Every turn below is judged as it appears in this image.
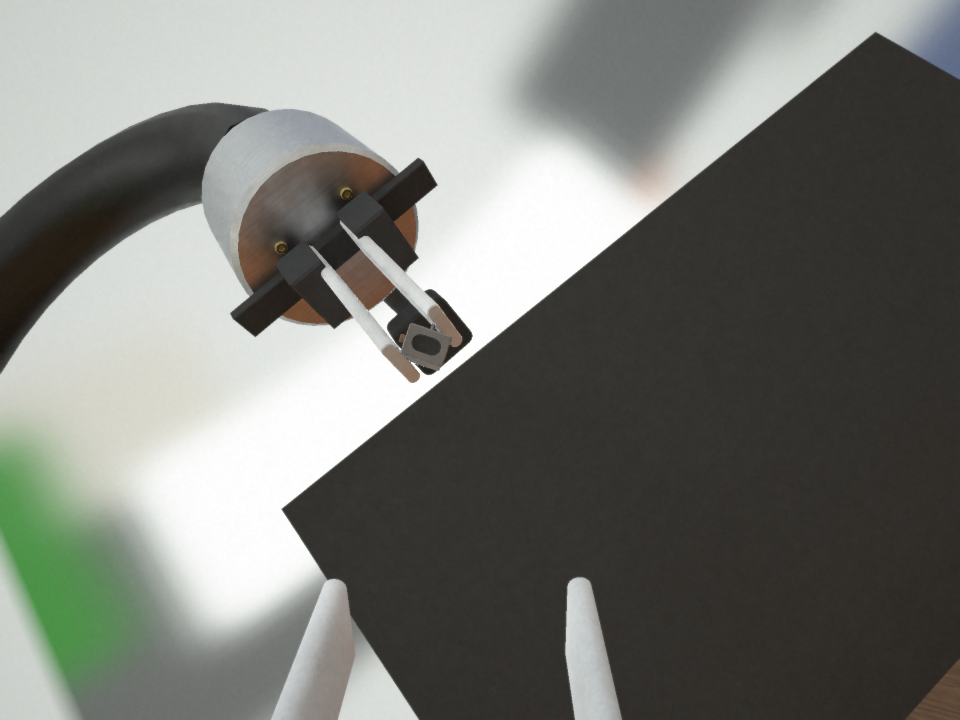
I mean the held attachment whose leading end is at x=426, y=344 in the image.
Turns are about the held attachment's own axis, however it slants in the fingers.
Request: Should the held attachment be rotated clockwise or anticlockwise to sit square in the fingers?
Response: Clockwise
